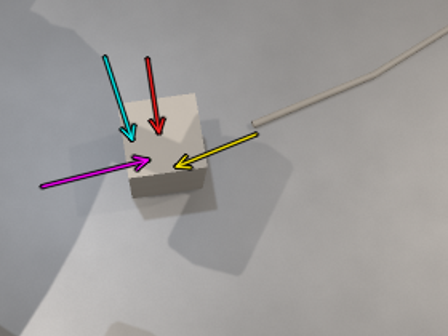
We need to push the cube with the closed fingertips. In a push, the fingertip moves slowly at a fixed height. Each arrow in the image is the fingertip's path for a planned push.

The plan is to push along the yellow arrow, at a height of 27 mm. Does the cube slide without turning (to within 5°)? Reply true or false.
false
